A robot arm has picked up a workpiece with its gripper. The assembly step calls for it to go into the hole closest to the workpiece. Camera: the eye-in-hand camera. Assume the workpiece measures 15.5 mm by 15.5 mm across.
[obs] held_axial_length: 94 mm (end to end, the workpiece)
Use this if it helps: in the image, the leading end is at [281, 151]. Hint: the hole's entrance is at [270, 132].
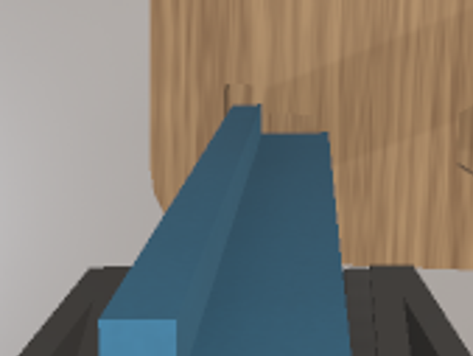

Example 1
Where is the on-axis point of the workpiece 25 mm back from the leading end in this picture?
[275, 186]

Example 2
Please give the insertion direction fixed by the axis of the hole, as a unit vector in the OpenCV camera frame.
[0.03, -0.13, 0.99]

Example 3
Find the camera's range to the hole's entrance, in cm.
15.3 cm

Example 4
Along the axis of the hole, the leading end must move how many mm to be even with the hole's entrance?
Hard to tell from nearly end-on: about 1 to 17 mm. A side view would settle it.

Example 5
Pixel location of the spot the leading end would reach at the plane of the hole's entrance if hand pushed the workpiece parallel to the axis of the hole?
[283, 146]

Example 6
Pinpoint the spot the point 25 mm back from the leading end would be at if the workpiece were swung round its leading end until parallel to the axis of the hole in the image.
[266, 185]

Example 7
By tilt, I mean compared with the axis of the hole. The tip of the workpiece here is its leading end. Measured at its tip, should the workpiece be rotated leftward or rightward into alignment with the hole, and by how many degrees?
Rightward, 2.6°

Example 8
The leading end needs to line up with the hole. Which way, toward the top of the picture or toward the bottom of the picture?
Up

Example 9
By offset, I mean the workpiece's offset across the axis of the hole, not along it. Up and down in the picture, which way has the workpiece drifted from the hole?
Down

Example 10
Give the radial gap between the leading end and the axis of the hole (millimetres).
3.2
